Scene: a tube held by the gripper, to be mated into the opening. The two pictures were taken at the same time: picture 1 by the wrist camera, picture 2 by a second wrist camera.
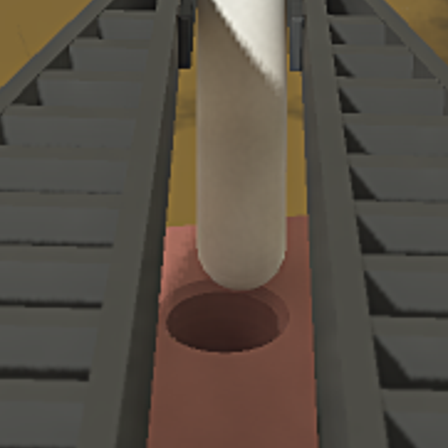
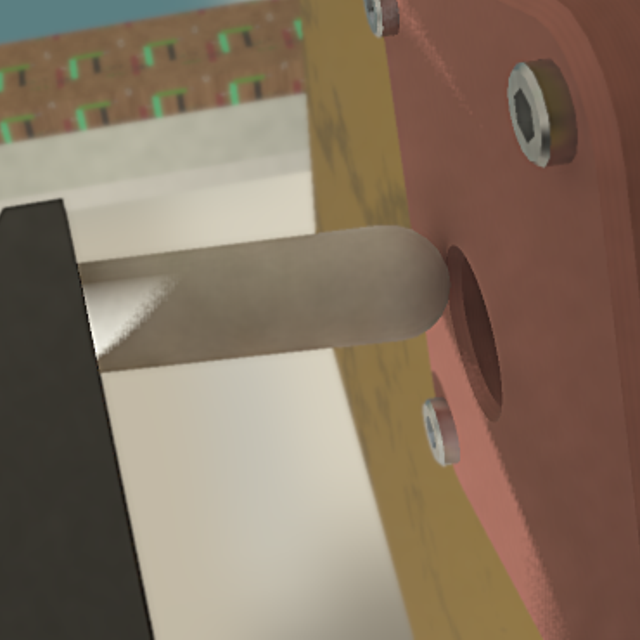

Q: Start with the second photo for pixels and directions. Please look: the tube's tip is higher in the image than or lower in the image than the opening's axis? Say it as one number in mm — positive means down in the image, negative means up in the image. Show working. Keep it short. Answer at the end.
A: Tip at (447, 275), opening at (472, 332)
Gap along the axis ≈ 0.2 mm
Pushed straight in, it lands at (450, 275)
Its miss has a component of 59.8 px up in the image
Scale that way ≈ 14.0 px/mm
Offset = 59.8 / 14.0 = 4.3 mm
So: -4.3

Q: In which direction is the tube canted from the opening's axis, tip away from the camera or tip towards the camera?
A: towards

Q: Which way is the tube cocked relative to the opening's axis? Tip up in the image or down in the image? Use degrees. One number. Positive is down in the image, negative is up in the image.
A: 2

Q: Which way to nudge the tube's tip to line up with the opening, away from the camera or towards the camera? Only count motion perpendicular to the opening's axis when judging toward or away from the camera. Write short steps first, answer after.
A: The second photo: tip at (447, 275), opening at (472, 332)
The first photo: tip at (241, 285), opening at (223, 314)
Let g be the gap along the axis, d the offset away from the second photo's camera, and s the offset downward in the second photo
s ≈ -4.3 mm
In the second photo it looks 0.8 mm out along the axis: 0.98 g + 0.21 d = 0.8
In the first photo it looks 1.7 mm across the axis (right is positive): -0.6 d - 0.8 s = 1.7
Solving: g = 0.2 mm, d = 2.9 mm
So: towards

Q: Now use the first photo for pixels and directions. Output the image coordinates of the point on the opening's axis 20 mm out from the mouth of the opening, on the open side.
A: (226, 122)

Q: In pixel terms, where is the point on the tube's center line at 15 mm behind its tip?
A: (241, 139)

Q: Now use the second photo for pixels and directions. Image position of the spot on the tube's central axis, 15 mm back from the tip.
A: (250, 298)

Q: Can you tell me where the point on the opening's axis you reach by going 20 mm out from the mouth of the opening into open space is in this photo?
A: (200, 374)

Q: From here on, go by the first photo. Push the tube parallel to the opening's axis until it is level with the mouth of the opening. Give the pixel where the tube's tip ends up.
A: (241, 287)

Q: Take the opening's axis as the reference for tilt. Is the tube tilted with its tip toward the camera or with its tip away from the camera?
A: It's tilted 5° with its tip toward the camera.
